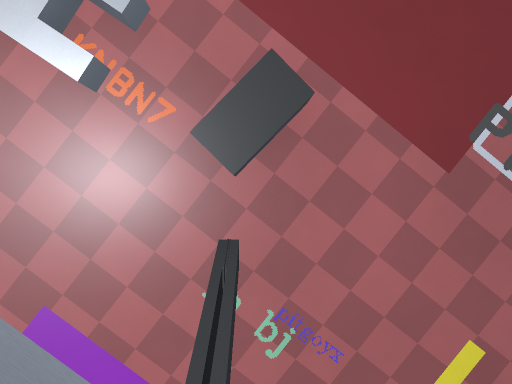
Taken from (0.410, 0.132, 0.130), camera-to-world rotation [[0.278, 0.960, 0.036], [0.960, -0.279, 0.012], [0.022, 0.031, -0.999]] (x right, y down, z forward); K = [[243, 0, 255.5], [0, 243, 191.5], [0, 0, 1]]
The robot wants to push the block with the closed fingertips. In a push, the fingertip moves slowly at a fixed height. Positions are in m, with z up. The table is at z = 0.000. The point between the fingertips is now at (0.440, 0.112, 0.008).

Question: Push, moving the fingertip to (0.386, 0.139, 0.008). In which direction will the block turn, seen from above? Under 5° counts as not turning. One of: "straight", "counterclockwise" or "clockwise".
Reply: clockwise

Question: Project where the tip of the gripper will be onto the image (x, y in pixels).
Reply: (249, 133)

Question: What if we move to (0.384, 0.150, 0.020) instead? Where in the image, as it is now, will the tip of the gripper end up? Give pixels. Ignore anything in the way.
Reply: (271, 118)

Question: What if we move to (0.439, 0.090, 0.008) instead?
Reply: (186, 262)
